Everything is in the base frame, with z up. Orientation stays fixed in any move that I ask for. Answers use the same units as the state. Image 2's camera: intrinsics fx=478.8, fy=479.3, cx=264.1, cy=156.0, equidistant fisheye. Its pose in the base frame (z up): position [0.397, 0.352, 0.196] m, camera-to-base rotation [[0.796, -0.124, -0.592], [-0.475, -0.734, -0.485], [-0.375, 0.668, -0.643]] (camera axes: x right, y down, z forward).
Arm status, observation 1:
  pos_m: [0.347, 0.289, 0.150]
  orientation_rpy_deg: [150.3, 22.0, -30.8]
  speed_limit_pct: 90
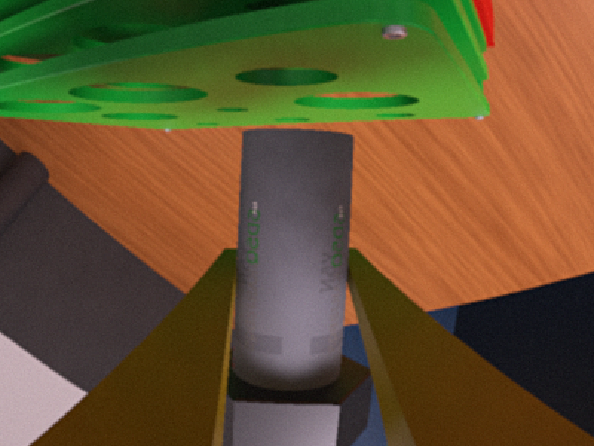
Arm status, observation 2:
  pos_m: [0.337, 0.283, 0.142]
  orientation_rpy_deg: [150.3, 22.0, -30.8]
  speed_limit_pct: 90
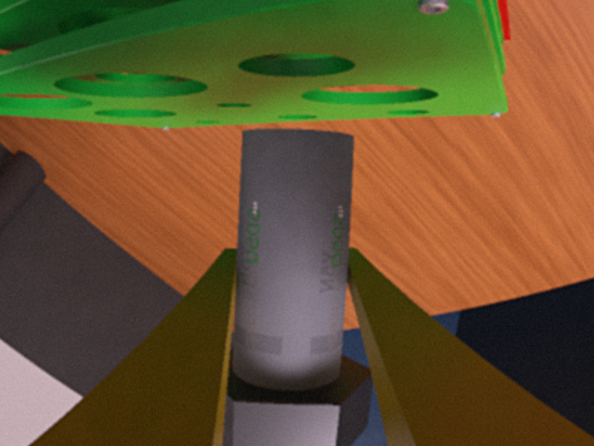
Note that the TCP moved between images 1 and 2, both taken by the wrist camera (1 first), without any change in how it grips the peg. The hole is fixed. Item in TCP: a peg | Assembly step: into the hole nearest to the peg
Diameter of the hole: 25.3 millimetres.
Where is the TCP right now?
[0.337, 0.283, 0.142]
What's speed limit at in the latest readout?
90%
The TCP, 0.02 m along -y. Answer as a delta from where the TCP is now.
[0.000, -0.020, 0.000]
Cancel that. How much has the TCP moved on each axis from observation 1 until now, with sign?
[-0.010, -0.006, -0.008]
